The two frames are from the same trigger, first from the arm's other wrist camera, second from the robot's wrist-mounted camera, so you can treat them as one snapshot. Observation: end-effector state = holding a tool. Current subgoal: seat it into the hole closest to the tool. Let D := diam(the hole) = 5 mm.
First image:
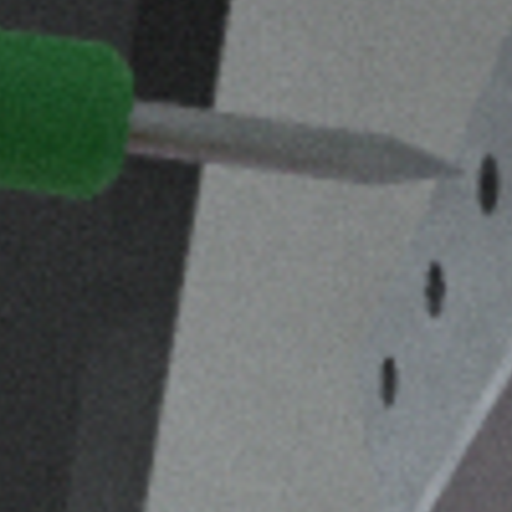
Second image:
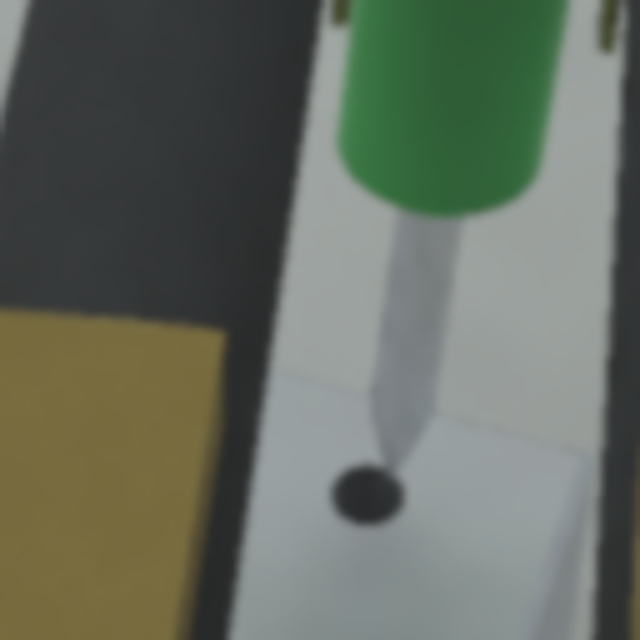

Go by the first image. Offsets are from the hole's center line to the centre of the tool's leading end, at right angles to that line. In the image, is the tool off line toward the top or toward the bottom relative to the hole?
Toward the top
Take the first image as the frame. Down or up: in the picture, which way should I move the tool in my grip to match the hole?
down
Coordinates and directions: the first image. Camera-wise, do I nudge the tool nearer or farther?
farther
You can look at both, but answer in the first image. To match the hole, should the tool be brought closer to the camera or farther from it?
Farther
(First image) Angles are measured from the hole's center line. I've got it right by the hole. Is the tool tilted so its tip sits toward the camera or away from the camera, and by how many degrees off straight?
Tip toward the camera, 3°
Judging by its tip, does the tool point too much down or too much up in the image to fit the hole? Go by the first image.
down
